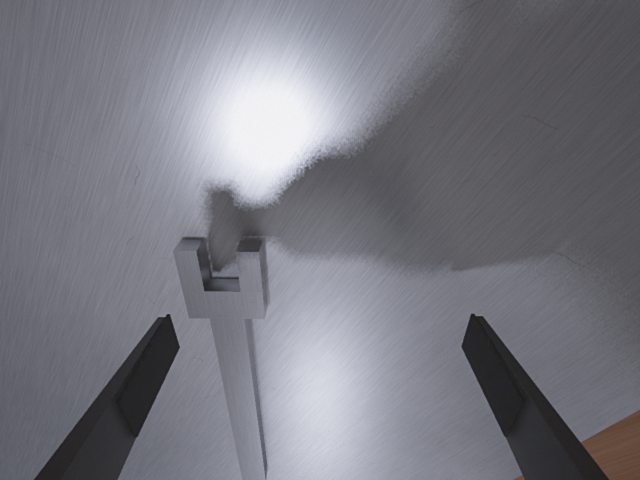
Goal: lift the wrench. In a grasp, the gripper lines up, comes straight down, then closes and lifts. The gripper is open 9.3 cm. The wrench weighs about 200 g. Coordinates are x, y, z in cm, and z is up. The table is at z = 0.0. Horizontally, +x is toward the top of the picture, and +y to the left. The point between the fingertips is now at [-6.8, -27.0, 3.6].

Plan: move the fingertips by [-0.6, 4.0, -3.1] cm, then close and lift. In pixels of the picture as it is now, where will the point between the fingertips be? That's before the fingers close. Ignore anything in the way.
[223, 285]

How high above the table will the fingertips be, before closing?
0.6 cm

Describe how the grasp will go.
It's held firmly, and lifts cleanly.

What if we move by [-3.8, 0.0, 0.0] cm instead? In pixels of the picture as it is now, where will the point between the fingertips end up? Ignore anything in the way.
[320, 404]

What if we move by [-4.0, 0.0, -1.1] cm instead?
[320, 382]

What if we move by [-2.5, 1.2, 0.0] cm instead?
[287, 382]

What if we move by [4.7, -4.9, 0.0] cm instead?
[515, 193]
